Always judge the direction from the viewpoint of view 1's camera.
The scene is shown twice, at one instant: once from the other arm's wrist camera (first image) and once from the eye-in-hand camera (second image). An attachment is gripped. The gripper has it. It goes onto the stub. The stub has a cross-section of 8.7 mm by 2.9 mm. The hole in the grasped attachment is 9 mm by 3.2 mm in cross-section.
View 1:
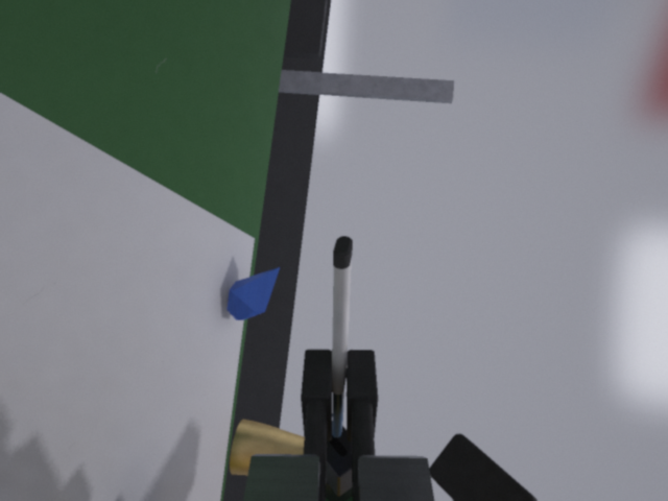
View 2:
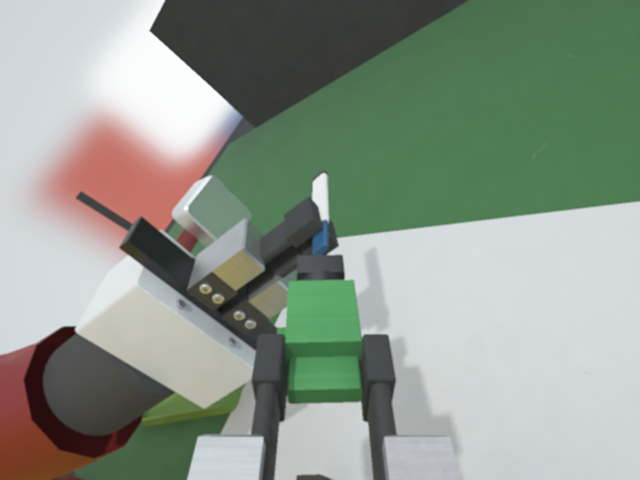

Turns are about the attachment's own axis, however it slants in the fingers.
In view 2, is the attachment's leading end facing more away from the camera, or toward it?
Away
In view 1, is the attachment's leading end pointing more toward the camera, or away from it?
Toward
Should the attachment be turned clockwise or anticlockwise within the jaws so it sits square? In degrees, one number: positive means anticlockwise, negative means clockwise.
0.0
